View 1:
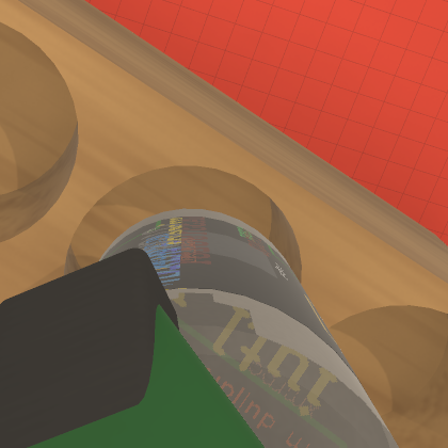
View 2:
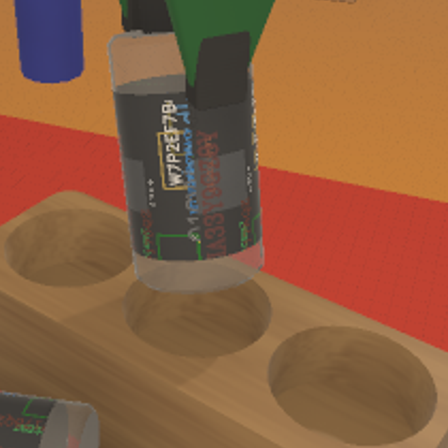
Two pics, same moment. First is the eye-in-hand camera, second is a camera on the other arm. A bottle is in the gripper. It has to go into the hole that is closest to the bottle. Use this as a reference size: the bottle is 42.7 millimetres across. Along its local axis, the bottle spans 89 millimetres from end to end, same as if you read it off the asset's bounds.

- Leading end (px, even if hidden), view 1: (193, 318)
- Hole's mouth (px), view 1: (183, 278)
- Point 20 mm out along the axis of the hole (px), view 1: (196, 333)

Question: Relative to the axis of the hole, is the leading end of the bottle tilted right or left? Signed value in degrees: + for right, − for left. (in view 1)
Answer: 3.5

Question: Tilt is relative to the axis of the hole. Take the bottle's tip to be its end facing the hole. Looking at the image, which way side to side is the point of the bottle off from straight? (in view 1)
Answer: Right
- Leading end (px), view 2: (199, 271)
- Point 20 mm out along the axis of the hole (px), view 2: (199, 259)
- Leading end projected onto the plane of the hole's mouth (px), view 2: (197, 305)
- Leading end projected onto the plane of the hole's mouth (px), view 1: (183, 277)
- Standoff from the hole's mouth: 15.1 mm

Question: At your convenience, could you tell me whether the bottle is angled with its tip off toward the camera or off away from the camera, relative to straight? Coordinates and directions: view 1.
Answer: Away

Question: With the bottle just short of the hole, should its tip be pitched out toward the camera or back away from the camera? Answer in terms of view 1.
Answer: Out toward the camera
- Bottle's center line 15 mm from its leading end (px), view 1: (193, 344)
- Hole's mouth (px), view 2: (197, 306)
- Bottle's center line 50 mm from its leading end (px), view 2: (185, 120)

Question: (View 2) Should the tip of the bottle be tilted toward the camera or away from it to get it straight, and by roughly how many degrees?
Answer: Away from the camera, 16.3°

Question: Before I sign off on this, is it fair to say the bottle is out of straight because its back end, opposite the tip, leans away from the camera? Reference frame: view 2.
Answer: Yes

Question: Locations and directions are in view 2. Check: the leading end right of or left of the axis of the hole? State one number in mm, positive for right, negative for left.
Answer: 0.1
